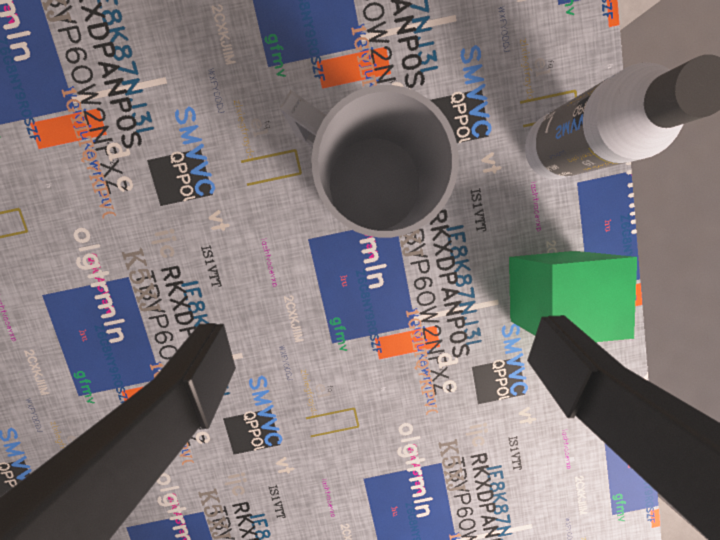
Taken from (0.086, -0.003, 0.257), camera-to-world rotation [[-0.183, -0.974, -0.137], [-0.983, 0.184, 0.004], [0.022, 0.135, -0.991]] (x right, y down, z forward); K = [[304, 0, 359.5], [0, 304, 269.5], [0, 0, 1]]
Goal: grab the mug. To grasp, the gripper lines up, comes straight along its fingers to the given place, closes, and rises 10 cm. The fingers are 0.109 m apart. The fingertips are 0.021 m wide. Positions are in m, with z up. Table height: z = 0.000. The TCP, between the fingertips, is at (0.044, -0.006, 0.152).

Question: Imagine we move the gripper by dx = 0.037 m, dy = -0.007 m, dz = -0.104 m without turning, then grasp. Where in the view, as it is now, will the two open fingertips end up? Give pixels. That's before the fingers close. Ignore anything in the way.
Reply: (288, 234) and (447, 232)

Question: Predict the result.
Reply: It slips out as the fingers close.

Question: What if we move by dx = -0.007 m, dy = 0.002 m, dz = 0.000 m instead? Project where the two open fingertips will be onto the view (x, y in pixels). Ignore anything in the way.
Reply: (229, 366) and (528, 359)

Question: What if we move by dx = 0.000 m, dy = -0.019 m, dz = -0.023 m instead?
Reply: (296, 317) and (546, 311)
